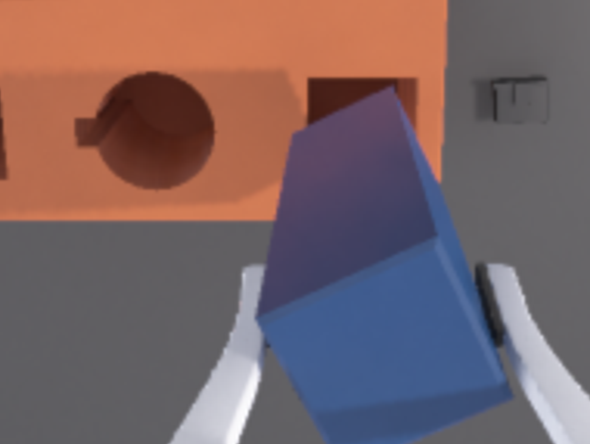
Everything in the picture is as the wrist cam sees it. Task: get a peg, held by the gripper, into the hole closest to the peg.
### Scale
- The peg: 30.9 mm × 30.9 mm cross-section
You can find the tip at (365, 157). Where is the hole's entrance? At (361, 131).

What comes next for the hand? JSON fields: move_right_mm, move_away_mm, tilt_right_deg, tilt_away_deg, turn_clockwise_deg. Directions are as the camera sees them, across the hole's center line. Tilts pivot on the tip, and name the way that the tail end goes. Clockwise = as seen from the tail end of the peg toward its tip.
{"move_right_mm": 0.1, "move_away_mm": -0.2, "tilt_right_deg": 1, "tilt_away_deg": 3, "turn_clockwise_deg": 27}
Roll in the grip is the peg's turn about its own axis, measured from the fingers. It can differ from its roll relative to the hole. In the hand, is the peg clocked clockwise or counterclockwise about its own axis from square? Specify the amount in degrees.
27 degrees counterclockwise
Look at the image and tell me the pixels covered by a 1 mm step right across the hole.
3.2
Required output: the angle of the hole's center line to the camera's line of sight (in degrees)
16
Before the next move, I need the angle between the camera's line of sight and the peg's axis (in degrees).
14
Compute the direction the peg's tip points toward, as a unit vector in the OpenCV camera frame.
[0.03, -0.32, 0.95]
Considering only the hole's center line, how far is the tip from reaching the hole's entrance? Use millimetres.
Can't tell exactly from this far: probably 4 to 35 mm. A closer look would settle it.
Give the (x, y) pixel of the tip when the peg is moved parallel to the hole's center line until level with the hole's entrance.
(360, 131)
